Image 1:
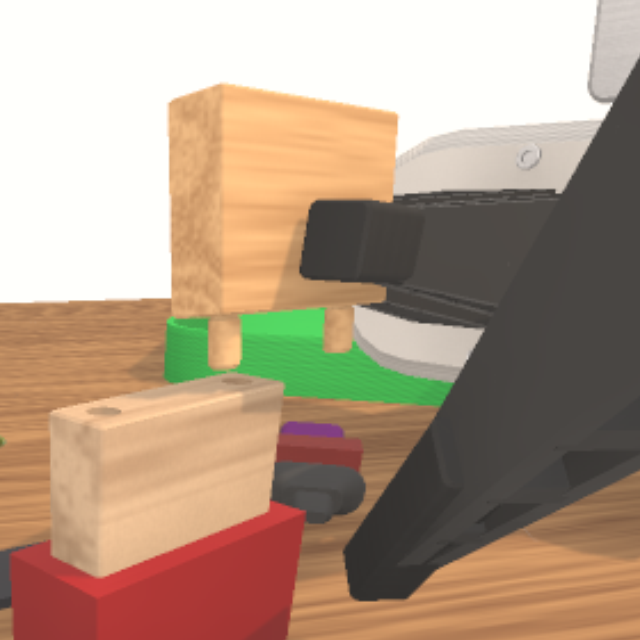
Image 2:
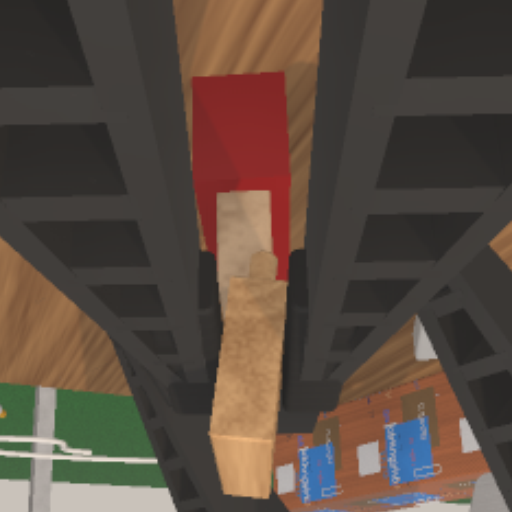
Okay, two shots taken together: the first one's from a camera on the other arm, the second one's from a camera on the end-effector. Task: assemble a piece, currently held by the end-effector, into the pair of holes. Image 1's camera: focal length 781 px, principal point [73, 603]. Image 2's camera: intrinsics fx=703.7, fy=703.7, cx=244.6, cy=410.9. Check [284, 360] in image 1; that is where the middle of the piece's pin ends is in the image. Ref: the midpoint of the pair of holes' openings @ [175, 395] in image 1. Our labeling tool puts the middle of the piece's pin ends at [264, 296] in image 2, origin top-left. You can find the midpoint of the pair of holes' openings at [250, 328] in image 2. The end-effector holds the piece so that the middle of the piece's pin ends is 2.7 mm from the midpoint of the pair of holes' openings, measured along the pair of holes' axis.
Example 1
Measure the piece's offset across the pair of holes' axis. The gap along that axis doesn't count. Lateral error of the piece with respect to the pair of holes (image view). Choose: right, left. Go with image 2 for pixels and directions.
Right
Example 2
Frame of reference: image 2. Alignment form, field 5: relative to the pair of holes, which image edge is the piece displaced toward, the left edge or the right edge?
Right edge
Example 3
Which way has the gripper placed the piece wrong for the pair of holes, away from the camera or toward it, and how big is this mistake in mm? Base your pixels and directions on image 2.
Toward the camera, 20.0 mm.
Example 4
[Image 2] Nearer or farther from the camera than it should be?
nearer
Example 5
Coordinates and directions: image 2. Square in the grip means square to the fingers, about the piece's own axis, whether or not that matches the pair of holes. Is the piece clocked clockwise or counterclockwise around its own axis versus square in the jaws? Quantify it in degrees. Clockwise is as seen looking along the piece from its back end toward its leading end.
0°
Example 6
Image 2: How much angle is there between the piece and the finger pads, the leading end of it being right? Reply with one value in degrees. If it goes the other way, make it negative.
+7
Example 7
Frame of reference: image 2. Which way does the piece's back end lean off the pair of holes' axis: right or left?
Left
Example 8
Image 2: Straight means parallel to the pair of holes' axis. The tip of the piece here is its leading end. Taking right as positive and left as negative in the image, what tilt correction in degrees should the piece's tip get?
-8°
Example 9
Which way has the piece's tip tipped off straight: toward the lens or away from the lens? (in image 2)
Away from the lens, by 2°.
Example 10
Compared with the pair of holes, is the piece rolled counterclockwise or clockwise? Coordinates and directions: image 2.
Clockwise
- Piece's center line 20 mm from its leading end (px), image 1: [288, 209]
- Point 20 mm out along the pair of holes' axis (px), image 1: [185, 234]
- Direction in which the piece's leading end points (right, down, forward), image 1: [0.07, 0.93, 0.35]
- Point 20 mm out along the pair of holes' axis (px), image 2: [253, 421]
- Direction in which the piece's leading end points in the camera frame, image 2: [0.11, -0.94, 0.32]
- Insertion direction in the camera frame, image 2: [-0.03, -0.96, 0.30]
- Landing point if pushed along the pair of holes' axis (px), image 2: [263, 282]
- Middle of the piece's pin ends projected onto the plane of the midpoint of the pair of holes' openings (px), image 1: [282, 378]
